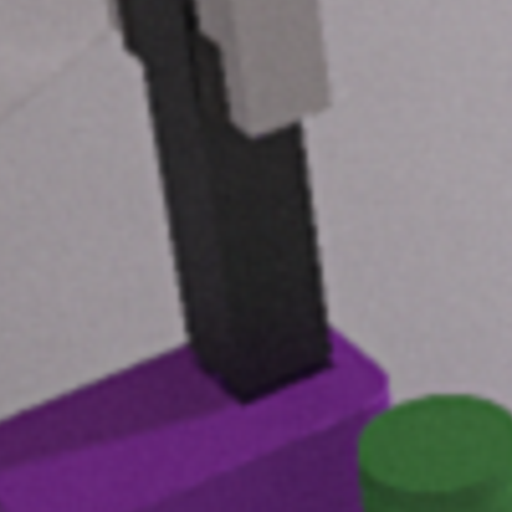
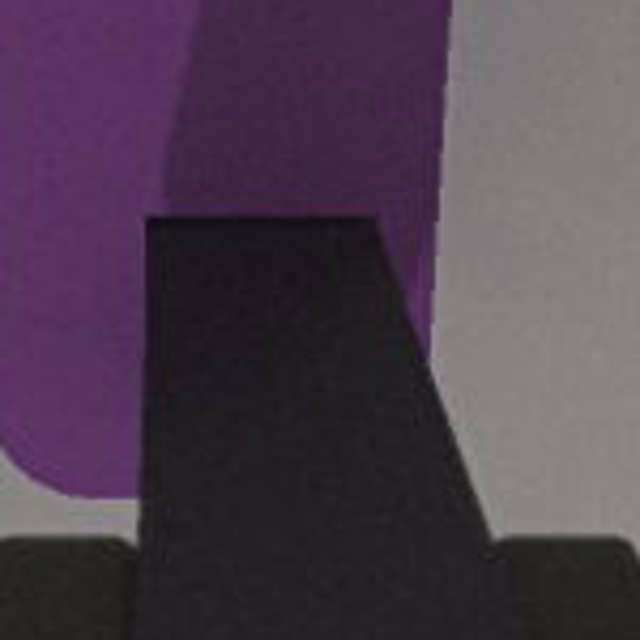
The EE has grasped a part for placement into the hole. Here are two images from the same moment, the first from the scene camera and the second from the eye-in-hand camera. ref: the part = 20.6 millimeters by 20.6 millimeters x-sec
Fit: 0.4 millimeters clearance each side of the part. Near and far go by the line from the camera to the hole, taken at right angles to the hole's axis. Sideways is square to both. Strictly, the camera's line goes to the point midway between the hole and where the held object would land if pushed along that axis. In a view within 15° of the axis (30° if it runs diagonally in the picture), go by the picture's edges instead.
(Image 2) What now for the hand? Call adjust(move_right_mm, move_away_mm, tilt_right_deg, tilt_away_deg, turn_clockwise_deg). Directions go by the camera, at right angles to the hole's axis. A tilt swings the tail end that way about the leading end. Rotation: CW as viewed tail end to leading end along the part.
adjust(-0.1, 0.0, 0, 0, 0)
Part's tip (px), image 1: x=260, y=350
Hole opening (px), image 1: x=262, y=362
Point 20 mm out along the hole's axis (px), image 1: x=250, y=282
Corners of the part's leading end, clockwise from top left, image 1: x=187, y=347, x=279, y=309, x=333, y=354, x=241, y=393
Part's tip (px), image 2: x=261, y=337
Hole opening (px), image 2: x=259, y=328
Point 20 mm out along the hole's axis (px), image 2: x=268, y=401
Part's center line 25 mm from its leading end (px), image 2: x=274, y=435
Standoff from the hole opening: 3 mm
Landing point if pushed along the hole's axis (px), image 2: x=259, y=327
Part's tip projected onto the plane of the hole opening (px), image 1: x=262, y=362
